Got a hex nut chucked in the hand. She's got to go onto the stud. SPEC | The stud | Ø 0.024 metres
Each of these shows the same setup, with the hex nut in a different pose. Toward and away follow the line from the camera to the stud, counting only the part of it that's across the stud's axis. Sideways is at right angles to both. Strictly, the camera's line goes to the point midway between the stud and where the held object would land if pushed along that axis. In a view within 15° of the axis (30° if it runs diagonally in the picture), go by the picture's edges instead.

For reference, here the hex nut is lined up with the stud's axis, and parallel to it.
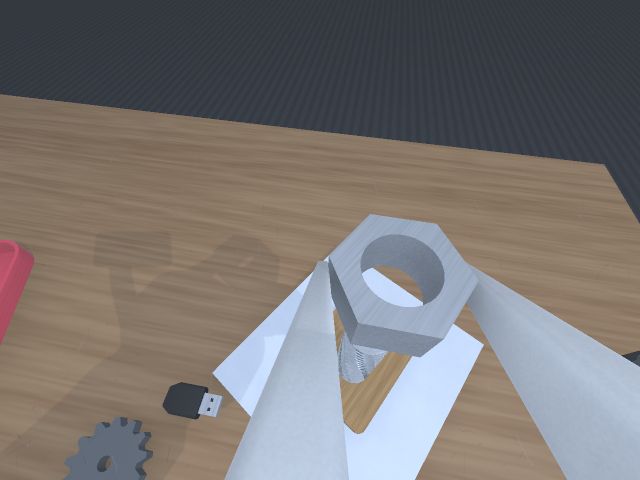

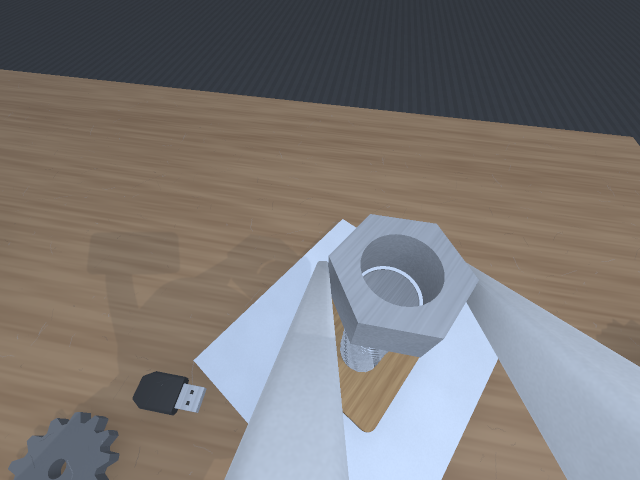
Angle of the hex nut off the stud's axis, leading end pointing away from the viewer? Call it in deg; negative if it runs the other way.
0
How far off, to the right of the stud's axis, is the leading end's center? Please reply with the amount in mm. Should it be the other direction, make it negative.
0.1
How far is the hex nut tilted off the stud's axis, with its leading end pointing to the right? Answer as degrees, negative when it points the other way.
0
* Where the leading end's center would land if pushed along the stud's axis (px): (387, 296)
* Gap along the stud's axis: 0.4 mm

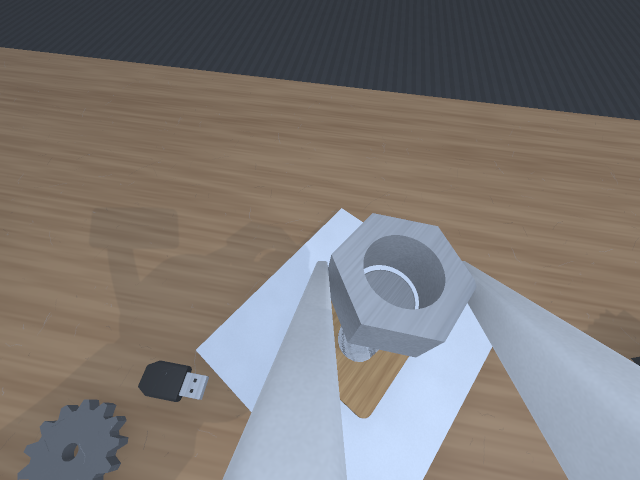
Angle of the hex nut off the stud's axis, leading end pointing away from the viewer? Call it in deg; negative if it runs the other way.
-5
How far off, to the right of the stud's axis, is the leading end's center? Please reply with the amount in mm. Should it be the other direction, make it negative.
-0.1
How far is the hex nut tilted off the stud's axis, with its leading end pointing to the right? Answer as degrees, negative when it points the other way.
-2
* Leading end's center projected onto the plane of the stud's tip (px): (383, 297)
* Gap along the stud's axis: 2.0 mm

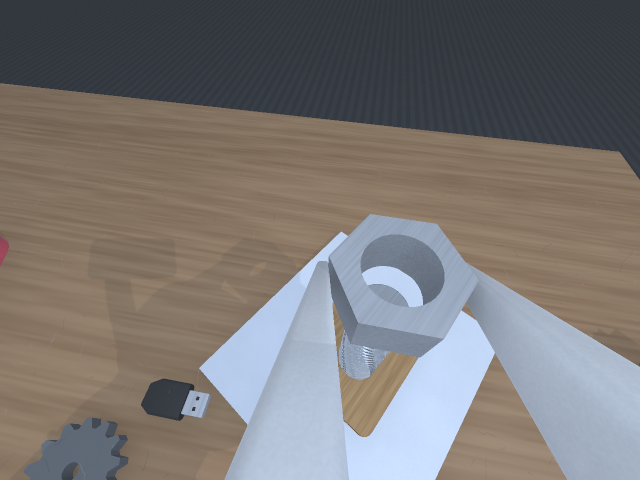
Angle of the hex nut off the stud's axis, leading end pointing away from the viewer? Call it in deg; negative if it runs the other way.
1
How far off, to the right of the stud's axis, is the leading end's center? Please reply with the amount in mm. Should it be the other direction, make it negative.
0.1
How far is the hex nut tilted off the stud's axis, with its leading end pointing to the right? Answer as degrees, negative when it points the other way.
0
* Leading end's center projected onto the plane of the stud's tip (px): (381, 309)
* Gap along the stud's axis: 12.2 mm

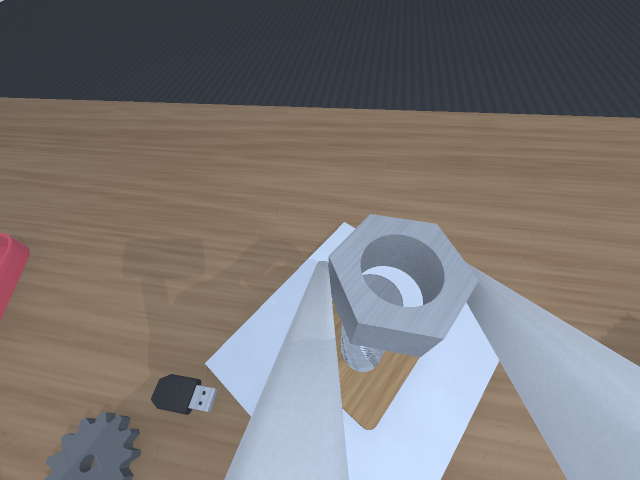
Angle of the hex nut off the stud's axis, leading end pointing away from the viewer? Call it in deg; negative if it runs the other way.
-2
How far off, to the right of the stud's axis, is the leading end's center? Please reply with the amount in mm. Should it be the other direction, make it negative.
4.9
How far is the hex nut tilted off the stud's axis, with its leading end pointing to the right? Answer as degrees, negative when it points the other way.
-4
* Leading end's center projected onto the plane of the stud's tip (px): (385, 302)
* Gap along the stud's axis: 5.5 mm

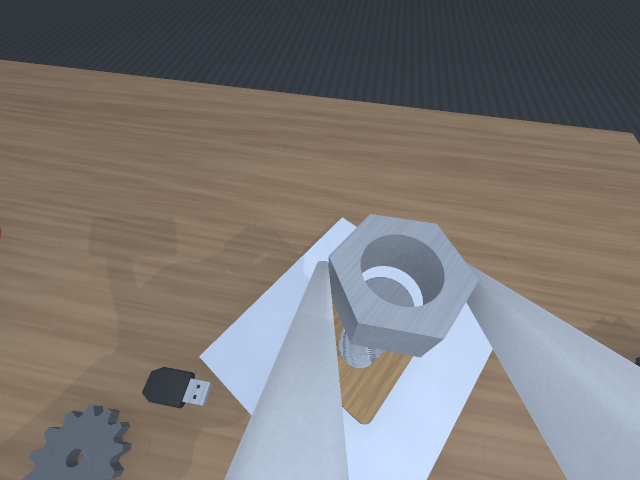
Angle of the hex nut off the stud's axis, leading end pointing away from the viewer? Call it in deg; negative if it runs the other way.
-2
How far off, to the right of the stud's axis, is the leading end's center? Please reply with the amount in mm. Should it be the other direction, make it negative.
-0.4
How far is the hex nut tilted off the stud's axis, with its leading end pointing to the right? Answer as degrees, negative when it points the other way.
2
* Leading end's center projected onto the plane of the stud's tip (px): (383, 303)
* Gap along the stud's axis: 7.4 mm

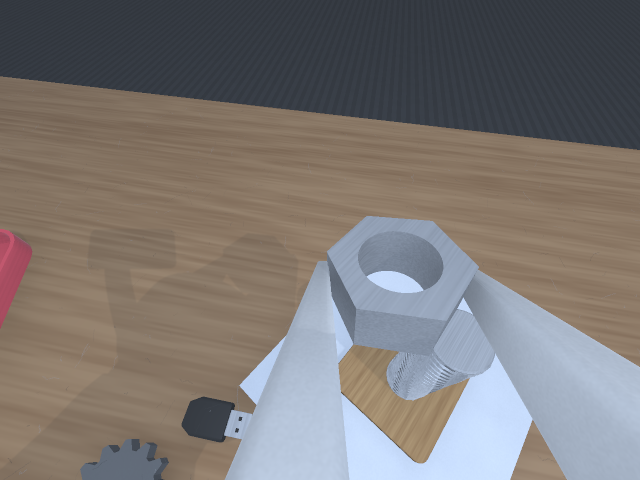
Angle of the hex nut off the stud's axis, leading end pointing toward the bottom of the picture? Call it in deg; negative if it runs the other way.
11
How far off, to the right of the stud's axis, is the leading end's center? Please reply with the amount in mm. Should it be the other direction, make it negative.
-25.9
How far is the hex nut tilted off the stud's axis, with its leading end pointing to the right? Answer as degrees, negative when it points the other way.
4
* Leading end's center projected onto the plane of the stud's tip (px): (385, 308)
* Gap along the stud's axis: 9.6 mm

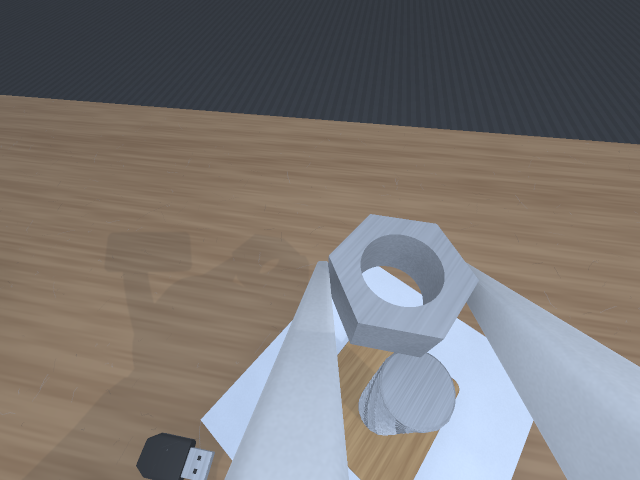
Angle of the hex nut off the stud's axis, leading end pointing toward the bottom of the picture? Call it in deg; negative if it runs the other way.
0
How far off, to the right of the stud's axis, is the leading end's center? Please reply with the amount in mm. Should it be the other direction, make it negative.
-5.8
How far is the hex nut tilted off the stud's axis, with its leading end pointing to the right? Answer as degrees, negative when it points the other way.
-2
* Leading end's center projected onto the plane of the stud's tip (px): (386, 299)
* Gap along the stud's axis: 3.1 mm
